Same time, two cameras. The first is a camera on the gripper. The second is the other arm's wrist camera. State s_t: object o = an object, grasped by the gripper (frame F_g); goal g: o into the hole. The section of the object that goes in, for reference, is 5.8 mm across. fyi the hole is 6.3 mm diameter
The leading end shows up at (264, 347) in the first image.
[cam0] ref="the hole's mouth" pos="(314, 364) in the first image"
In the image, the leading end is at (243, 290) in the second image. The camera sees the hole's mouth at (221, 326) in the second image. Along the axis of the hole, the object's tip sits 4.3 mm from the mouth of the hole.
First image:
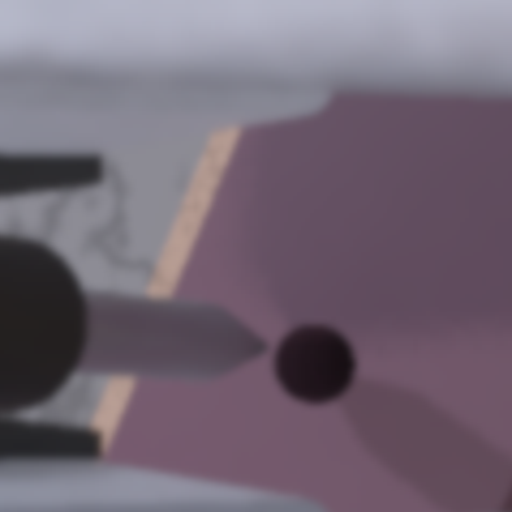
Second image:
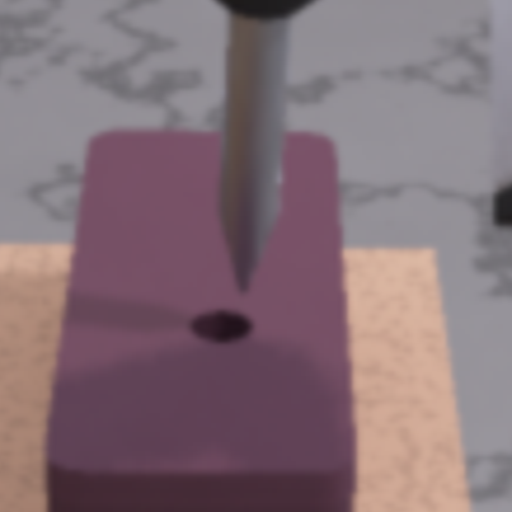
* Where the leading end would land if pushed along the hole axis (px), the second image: (242, 329)

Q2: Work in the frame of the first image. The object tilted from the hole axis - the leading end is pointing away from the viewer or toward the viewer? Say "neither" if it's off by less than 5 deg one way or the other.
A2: neither

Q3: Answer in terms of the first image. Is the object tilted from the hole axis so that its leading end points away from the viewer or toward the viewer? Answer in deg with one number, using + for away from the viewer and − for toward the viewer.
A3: -1
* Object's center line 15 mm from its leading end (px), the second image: (251, 153)
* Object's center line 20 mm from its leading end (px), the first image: (115, 334)

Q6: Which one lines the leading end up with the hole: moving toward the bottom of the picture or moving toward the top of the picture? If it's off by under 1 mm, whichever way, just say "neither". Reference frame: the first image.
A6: Down

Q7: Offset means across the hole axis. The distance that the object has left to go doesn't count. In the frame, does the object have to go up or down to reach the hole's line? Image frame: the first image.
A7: It has to go down in the frame.
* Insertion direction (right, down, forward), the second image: [-0.02, 0.83, 0.56]
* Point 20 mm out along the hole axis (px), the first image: (180, 369)

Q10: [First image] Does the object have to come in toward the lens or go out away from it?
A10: in

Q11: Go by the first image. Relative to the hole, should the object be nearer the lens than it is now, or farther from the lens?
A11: Nearer
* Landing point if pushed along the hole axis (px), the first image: (290, 346)
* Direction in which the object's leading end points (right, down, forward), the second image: [-0.07, 0.81, 0.59]
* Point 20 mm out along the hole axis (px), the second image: (221, 141)

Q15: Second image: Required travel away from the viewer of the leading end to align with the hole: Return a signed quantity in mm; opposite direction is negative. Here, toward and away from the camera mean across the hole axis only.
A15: 0.5

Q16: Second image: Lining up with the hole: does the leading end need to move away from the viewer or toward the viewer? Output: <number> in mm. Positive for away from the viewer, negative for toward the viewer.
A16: 0.5
